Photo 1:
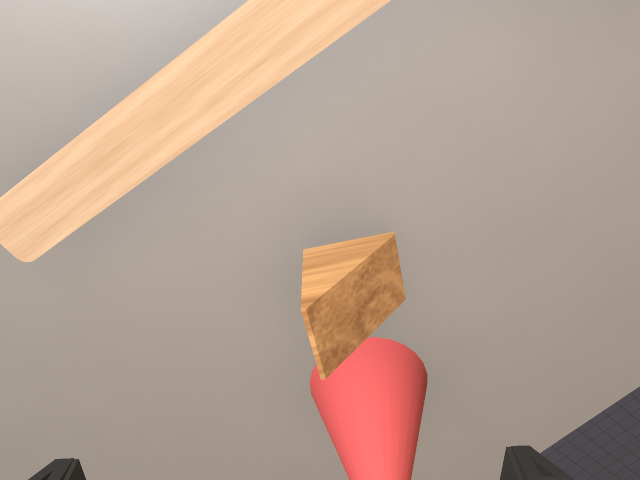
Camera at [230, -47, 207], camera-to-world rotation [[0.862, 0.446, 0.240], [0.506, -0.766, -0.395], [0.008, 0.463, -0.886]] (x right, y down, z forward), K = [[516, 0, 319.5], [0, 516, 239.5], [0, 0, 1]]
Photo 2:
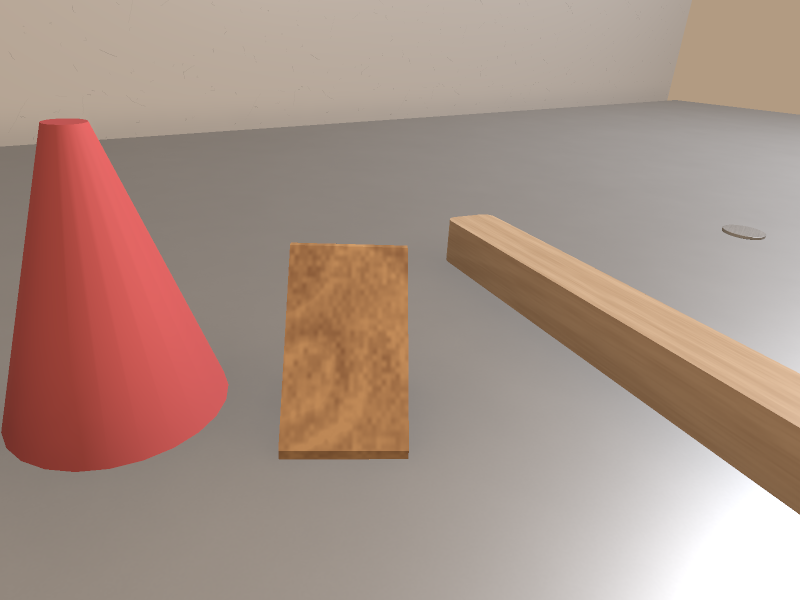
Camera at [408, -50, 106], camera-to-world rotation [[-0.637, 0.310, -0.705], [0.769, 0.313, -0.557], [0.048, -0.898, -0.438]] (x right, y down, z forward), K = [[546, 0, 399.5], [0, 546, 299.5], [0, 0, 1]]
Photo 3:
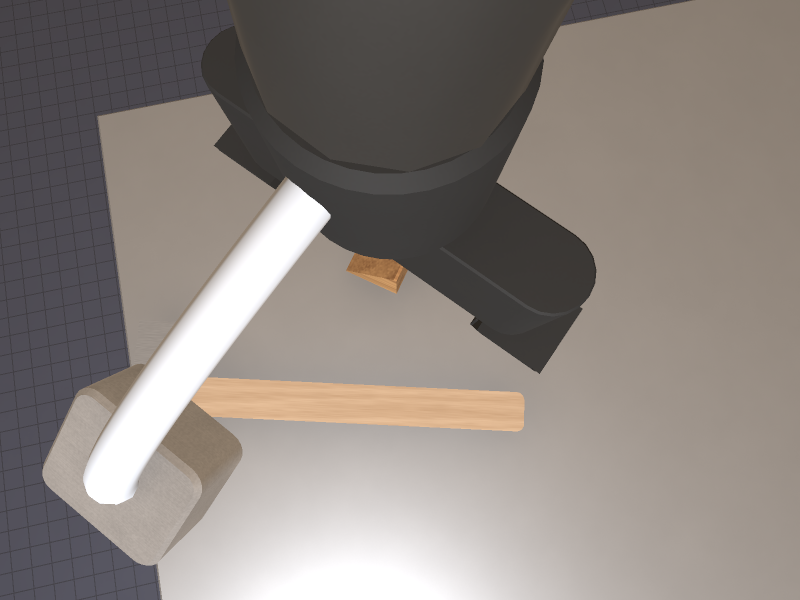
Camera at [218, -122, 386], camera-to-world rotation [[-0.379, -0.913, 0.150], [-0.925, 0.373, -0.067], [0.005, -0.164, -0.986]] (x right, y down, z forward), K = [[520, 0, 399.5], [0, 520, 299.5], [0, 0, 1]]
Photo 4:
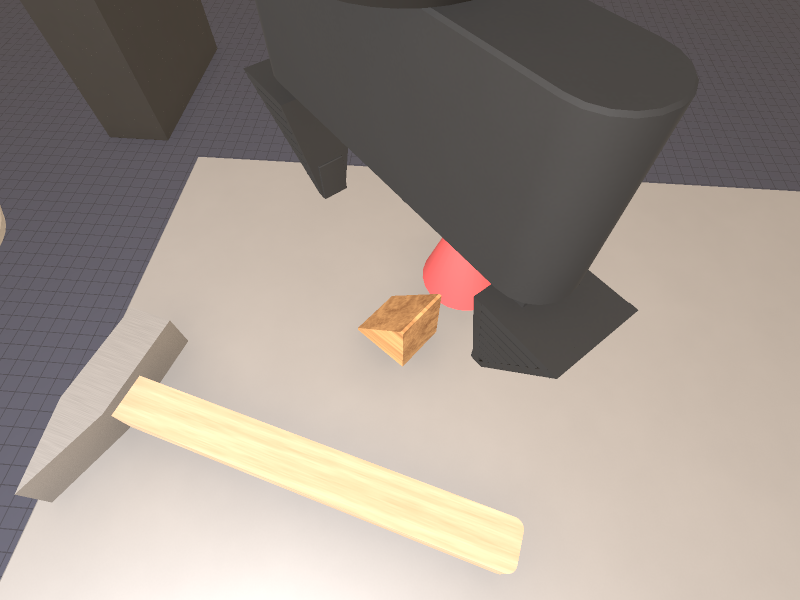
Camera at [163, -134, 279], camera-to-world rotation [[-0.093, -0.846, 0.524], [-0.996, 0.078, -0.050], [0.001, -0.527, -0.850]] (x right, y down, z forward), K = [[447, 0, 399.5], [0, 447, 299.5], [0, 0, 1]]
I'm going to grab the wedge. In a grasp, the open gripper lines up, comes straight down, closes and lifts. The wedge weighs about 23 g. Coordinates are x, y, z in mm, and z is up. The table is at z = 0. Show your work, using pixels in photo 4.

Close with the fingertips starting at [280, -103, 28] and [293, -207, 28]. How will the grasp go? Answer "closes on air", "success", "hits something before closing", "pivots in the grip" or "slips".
Open fingertips: [330, 357] and [494, 324]
Their height above the table: 28 mm
Way in: clear.
The fingers overlap it by 19 mm from their tips.
They meet a corner or a slope.
That's too steep for friction to hold.
Answer: slips
